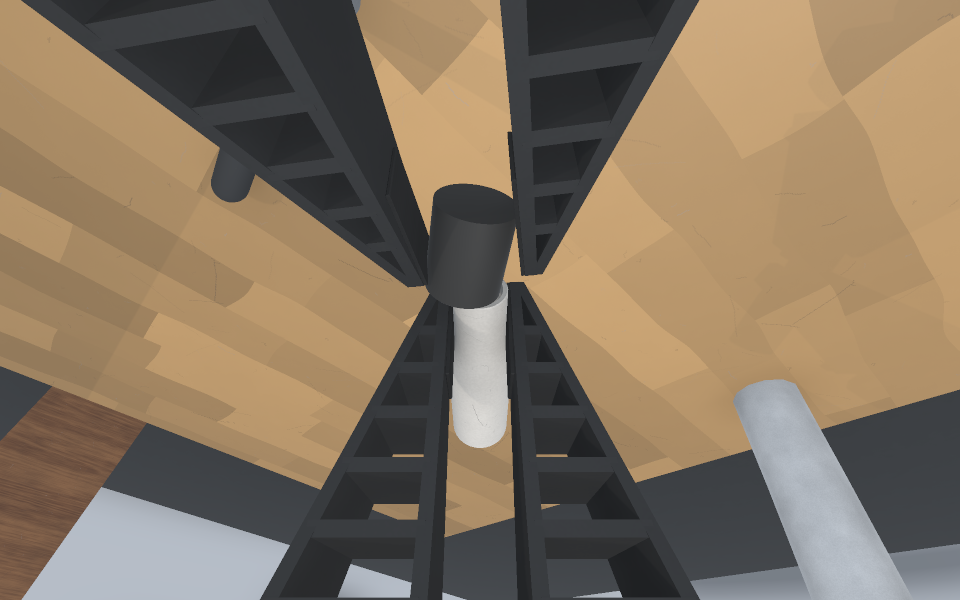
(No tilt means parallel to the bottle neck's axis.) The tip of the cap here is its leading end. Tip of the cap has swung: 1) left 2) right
1
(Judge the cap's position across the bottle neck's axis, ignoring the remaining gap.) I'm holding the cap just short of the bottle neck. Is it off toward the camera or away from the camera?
It's off toward the camera.
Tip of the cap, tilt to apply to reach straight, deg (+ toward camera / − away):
-6°
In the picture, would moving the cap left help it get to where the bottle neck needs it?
No
